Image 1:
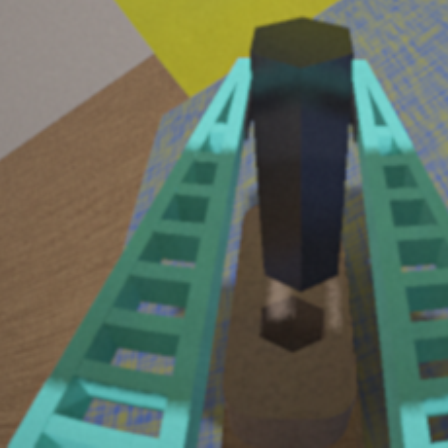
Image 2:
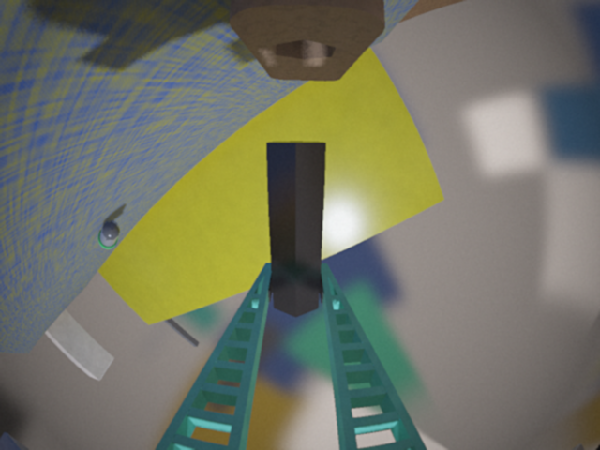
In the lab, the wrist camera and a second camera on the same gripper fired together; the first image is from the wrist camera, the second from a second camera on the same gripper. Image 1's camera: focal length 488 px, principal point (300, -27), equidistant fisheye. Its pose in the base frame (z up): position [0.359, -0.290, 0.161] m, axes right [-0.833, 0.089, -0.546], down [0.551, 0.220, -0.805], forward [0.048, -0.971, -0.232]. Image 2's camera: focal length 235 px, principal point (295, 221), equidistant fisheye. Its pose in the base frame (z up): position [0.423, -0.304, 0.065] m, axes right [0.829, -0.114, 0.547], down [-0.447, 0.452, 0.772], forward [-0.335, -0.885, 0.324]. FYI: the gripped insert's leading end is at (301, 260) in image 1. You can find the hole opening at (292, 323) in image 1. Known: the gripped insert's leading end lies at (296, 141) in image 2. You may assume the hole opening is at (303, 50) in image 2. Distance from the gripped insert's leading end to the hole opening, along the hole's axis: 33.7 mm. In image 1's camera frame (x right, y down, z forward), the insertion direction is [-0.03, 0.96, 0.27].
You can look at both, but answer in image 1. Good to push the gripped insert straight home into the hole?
Not yet. Tilt the gripped insert's tail end 3° away from the viewer, pivoting on its tip. Move the gripped insert 2 mm to the left. Then guide it straight in.
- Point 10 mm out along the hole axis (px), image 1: (293, 306)
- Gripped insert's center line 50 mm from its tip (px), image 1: (301, 120)
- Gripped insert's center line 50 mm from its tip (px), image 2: (296, 264)
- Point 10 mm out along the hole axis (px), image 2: (303, 76)
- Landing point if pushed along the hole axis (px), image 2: (298, 50)
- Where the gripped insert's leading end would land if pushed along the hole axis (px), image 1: (298, 322)

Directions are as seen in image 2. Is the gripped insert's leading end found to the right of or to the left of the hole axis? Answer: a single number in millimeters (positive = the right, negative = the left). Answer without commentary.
-2

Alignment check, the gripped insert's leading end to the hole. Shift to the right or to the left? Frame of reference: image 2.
Right
